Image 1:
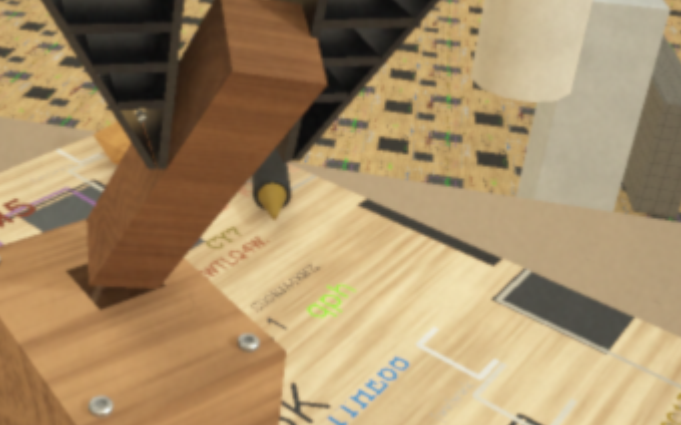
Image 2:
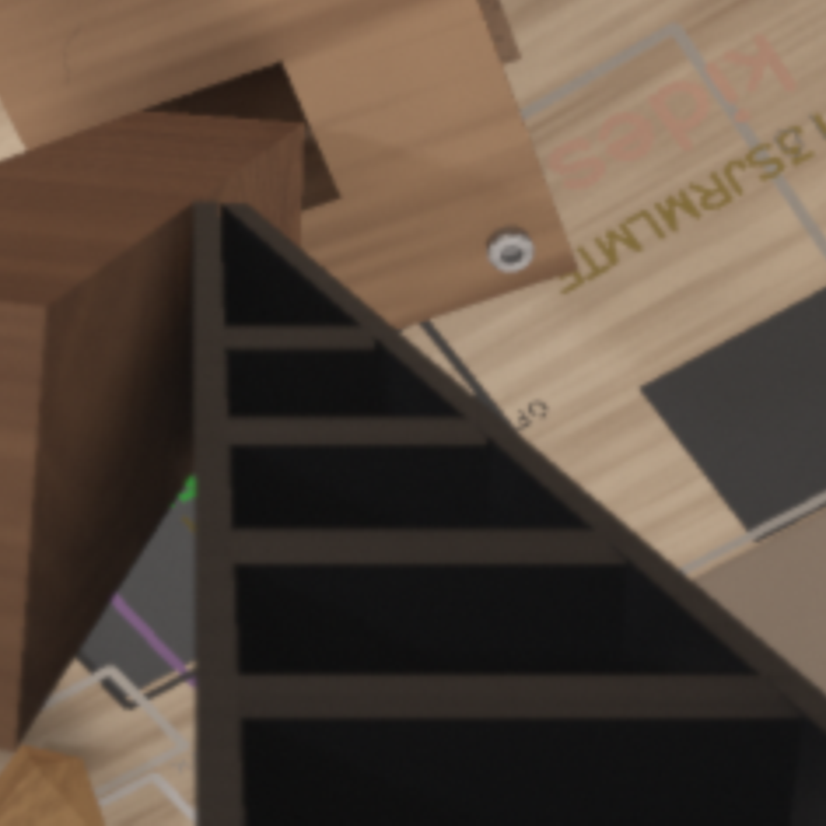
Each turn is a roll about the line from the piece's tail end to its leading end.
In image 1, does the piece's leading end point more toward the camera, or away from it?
away
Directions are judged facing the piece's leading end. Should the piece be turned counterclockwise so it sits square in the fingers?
no
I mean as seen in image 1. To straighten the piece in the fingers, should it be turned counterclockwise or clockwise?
counterclockwise
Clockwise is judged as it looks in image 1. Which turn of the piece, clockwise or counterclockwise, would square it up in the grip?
counterclockwise
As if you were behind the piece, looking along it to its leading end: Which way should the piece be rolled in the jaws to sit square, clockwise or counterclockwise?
counterclockwise
